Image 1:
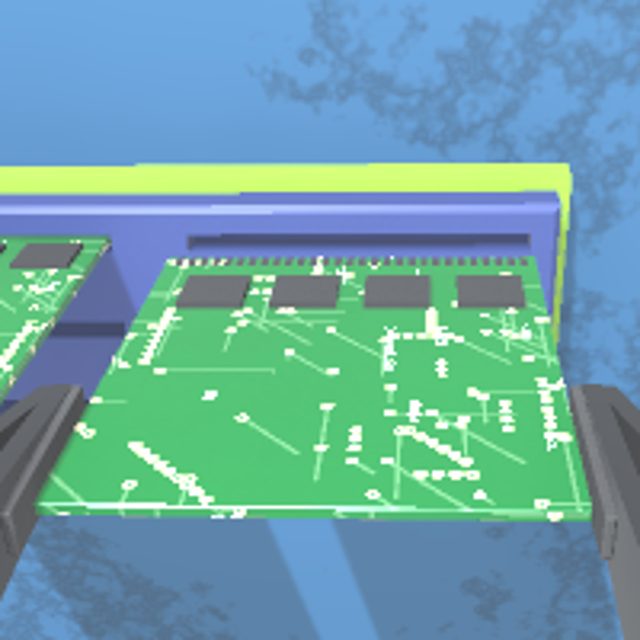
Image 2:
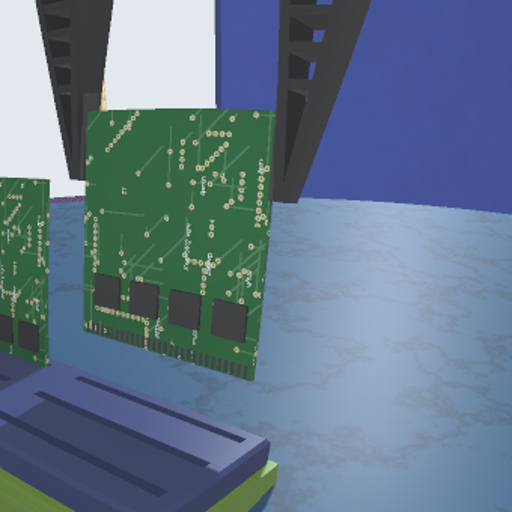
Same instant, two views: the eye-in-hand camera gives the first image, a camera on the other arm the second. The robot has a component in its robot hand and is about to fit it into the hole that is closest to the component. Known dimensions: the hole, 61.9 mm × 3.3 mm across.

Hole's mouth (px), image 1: (358, 242)
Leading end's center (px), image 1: (350, 261)
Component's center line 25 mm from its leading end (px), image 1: (339, 330)
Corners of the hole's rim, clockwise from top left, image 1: (186, 234), (531, 233), (530, 250), (188, 251)
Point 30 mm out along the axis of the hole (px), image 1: (348, 315)
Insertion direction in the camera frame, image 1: [0.04, -0.51, 0.86]
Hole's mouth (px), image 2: (152, 405)
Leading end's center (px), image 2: (160, 353)
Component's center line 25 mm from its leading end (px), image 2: (165, 267)
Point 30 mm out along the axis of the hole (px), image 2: (158, 306)
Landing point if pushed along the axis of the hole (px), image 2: (157, 402)
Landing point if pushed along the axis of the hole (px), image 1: (355, 226)
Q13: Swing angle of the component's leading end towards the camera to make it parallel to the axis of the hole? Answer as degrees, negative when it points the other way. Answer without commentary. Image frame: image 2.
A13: 0
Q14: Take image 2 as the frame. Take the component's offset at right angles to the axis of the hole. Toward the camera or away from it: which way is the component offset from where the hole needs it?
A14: Away
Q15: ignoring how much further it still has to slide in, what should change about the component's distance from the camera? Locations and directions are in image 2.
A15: make it closer
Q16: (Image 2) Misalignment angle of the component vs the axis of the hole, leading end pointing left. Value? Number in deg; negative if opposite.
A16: -1
